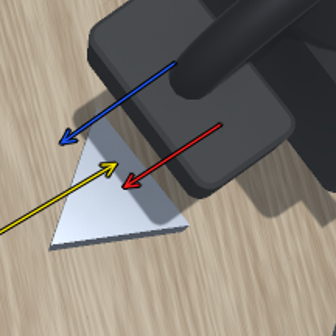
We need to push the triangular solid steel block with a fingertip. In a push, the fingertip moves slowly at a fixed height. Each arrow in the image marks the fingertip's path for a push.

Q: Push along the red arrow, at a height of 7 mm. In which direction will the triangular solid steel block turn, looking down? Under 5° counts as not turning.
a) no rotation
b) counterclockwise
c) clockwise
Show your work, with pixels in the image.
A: The push goes from (220, 124) to (124, 186).
In the image, it goes mostly left.
The center of mass is at (110, 195).
The push's line passes through the center of mass.
Pushing left, through the center of mass, slides it with almost no turn.
Answer: a
